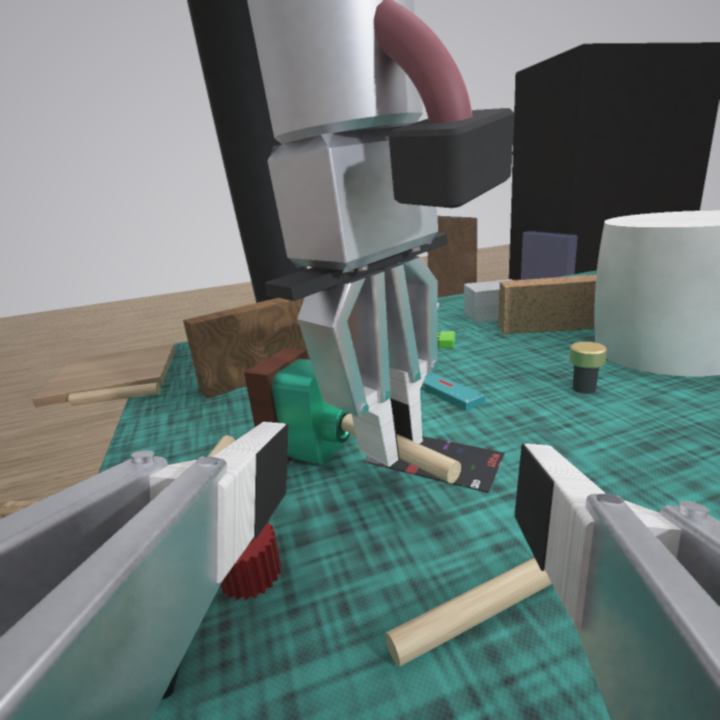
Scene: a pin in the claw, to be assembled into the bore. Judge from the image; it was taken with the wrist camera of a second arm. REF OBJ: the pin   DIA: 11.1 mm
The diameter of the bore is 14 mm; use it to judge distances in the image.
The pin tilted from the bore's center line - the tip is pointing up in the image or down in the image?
up
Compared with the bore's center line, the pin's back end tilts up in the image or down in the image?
down
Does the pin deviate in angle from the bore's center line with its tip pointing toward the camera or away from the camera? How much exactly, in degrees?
away, 17 deg
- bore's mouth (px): x=344, y=425
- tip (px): x=348, y=422
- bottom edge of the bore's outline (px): x=342, y=436
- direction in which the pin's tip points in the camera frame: [-0.68, -0.21, 0.71]
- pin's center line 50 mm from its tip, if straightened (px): x=426, y=436
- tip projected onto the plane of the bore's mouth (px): x=344, y=421
